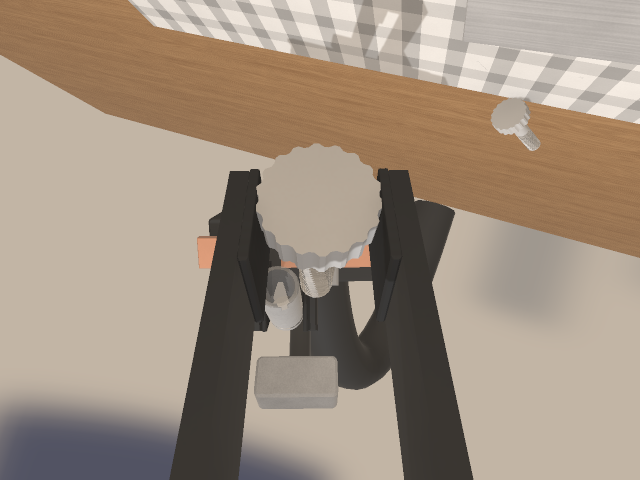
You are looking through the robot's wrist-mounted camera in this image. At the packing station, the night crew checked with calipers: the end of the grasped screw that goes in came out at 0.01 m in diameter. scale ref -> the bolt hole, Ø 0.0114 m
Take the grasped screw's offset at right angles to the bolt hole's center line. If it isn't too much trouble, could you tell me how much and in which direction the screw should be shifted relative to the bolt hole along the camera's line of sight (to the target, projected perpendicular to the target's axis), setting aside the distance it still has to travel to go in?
3.0 mm away from the camera

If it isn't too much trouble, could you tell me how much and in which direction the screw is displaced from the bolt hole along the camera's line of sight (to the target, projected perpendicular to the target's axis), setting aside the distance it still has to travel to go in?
3.0 mm toward the camera

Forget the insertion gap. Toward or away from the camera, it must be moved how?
Away from the camera

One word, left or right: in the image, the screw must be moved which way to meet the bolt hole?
left

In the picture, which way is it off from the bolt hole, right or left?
right

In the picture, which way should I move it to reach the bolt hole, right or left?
left
